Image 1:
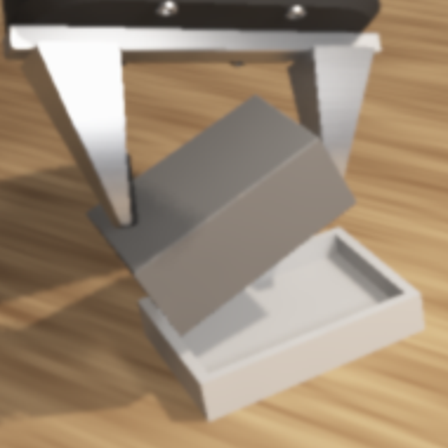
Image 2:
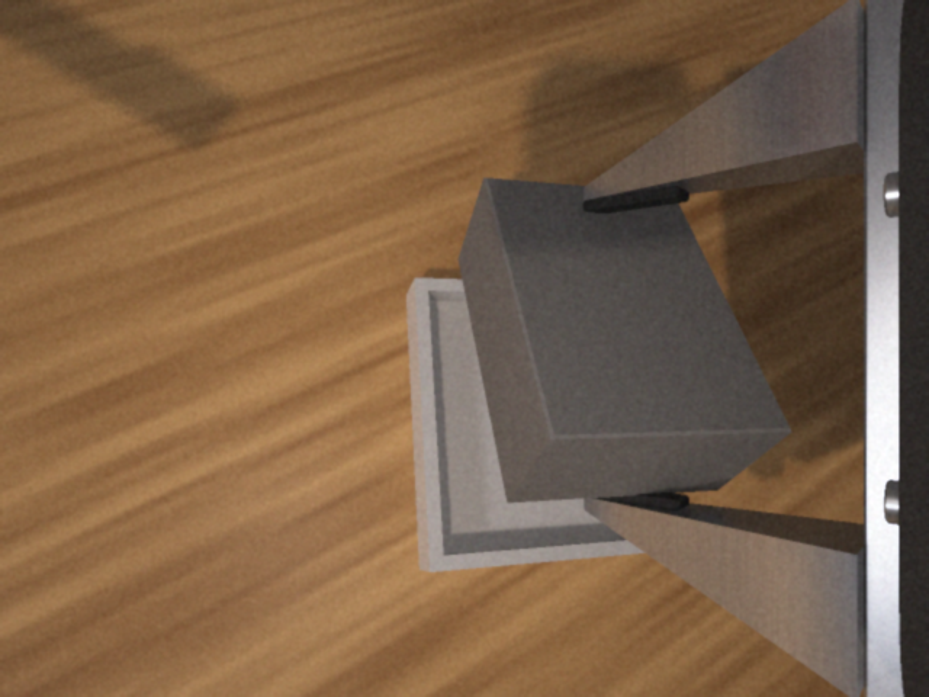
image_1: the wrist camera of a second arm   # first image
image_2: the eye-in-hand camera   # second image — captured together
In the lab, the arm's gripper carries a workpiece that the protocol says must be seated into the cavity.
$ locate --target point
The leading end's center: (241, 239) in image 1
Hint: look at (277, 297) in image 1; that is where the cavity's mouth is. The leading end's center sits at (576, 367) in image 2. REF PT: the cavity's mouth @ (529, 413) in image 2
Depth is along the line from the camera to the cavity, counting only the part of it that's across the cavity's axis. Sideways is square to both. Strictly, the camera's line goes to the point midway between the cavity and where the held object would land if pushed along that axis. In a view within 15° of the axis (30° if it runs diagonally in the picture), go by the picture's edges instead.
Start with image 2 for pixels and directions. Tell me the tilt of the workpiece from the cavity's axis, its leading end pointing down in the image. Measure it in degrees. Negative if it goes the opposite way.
+18

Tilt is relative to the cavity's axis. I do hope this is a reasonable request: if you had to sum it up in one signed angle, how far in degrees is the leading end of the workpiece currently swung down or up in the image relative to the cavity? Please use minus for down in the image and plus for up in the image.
-18°

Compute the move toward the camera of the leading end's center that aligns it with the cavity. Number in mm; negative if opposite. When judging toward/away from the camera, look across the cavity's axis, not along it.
+5.7

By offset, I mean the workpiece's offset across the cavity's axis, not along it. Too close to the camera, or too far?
Too far.

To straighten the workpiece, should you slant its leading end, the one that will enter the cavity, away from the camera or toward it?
away

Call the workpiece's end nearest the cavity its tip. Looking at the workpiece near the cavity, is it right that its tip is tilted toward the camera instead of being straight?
Yes

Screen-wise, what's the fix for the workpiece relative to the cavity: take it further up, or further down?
Take it further down on the screen.
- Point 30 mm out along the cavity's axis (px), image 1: (260, 196)
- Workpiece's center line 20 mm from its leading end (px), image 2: (620, 299)
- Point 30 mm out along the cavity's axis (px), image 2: (589, 382)
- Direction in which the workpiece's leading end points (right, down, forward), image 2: [-0.23, 0.59, 0.78]
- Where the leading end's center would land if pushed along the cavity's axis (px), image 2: (542, 387)
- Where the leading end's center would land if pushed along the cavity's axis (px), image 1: (252, 298)

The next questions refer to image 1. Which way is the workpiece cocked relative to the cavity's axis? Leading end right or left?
Right

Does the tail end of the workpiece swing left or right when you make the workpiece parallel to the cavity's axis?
Right
